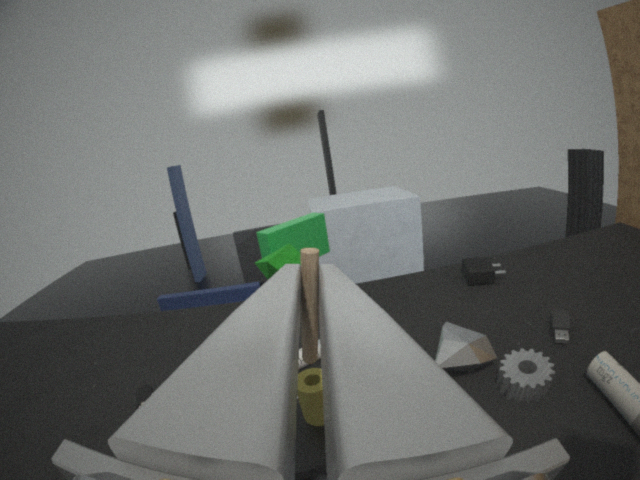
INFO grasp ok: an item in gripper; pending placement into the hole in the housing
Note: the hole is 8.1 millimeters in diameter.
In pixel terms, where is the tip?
(309, 362)
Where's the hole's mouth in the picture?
(312, 379)
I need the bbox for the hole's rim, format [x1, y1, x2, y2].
[303, 374, 320, 385]
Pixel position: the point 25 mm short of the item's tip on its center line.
(309, 317)
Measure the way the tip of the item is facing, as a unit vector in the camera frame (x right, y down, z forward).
[-0.01, 0.96, 0.28]
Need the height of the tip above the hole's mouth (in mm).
6.8 mm
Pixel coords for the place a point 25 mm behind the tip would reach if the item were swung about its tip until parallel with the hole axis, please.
(300, 318)
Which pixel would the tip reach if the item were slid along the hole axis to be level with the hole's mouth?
(312, 372)
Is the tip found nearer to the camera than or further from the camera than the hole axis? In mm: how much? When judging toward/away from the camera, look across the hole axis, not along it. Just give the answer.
Further, 5.2 mm
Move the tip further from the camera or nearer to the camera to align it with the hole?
Nearer
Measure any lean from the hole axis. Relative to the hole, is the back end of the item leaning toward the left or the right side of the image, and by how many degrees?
Toward the right side, 10 degrees
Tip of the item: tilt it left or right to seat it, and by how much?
Right by 10°
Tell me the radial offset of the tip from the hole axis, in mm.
5.2 mm
